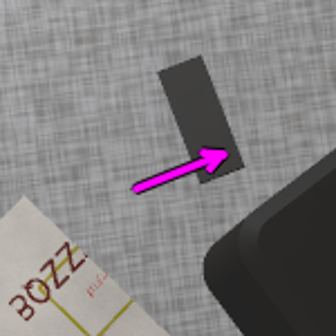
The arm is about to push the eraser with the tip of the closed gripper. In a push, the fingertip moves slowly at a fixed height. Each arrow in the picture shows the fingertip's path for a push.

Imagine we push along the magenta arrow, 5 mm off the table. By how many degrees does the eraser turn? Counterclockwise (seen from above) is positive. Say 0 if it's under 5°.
33
